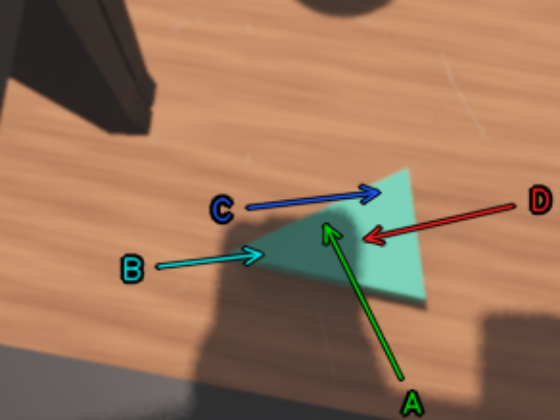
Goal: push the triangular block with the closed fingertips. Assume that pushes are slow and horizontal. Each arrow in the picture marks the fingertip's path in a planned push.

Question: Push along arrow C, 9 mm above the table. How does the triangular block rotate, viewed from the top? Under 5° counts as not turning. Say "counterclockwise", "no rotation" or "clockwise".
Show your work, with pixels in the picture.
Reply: The push goes from (248, 207) to (377, 192).
In the picture, it goes mostly right.
The center of mass is at (354, 243).
The push's line passes above the center of mass.
Pushing right, above the center of mass, turns it clockwise.
Answer: clockwise
